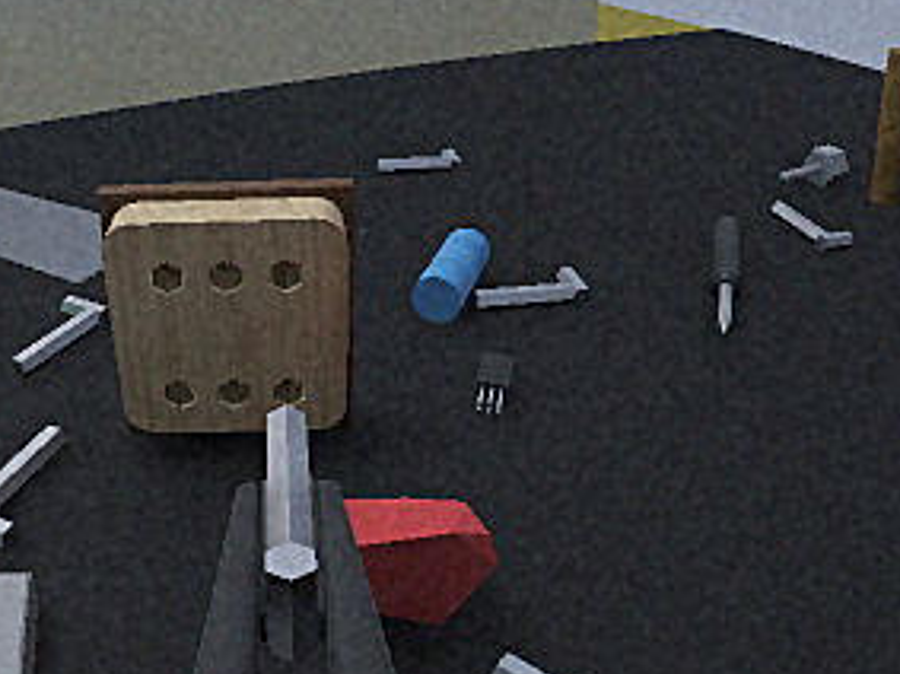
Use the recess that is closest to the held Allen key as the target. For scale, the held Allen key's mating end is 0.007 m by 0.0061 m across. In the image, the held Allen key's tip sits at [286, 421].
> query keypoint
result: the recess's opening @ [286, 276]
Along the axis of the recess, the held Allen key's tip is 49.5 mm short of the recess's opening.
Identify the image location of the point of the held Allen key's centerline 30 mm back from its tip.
[290, 550]

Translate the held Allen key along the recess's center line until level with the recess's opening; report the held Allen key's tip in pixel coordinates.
[283, 277]

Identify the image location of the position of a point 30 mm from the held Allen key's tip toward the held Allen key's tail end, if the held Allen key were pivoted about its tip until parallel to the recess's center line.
[288, 559]

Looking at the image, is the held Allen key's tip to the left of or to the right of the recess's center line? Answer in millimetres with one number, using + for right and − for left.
-0.6

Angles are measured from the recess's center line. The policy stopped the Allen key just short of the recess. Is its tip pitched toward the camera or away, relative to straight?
Its tip is pitched away from the camera.

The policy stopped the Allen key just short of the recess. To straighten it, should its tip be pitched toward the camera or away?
Its tip should be pitched toward the camera.

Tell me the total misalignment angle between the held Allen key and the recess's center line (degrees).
3°
